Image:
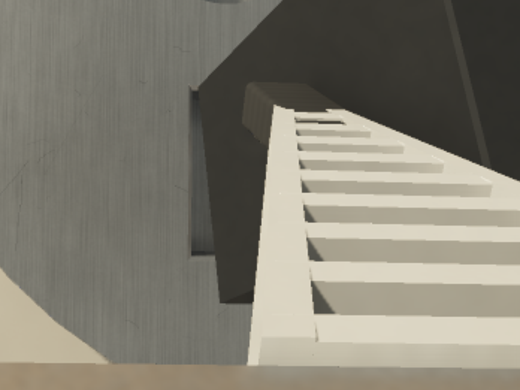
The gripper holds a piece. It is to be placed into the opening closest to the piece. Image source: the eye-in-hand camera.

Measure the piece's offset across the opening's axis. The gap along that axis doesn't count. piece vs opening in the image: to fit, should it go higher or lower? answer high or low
high
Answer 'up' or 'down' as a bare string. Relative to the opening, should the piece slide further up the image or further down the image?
up
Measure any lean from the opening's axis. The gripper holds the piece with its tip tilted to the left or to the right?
The tip is tilted to the left.
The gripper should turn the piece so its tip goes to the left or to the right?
So the tip goes to the right.
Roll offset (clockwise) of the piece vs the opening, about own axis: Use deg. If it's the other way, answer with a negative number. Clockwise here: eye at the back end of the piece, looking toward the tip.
0
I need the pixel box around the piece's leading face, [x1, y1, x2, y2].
[199, 90, 284, 302]
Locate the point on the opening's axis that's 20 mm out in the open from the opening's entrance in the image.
x=245, y=170
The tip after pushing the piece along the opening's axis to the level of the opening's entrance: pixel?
x=162, y=192
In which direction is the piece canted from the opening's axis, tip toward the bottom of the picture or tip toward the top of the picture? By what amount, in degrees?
Down, 17°
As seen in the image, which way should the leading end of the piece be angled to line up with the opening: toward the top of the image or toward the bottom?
top
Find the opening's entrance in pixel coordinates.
x=223, y=172
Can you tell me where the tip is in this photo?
x=240, y=192
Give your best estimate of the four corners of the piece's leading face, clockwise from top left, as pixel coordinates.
x=199, y=90, x=257, y=95, x=284, y=302, x=221, y=301
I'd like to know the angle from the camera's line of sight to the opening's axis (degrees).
16°
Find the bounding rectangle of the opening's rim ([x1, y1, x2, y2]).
[192, 89, 254, 257]
